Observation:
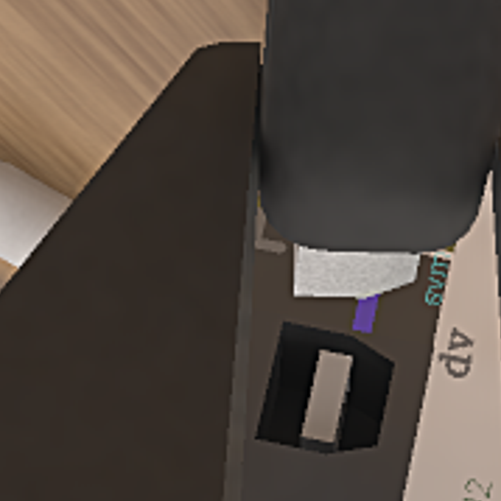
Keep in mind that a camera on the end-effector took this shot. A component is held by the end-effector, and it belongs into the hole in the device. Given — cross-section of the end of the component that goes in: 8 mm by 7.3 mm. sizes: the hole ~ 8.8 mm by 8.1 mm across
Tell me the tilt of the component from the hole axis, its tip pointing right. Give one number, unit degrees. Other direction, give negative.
-1.2
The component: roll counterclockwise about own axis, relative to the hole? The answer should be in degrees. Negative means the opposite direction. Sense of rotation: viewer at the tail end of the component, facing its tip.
11.5
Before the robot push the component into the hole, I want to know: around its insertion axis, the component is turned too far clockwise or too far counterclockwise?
Too far counterclockwise
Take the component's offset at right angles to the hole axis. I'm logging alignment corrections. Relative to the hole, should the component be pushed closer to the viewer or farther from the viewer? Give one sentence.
It should be pushed closer to the viewer.
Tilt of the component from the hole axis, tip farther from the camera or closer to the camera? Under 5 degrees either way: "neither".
neither
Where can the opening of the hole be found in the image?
(327, 391)
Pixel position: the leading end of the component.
(353, 238)
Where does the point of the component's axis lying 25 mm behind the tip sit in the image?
(387, 35)
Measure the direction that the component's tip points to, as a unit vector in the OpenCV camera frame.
[-0.04, 0.47, 0.88]
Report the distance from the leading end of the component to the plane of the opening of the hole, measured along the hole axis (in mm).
20 mm
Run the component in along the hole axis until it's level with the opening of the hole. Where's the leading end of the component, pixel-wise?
(338, 363)
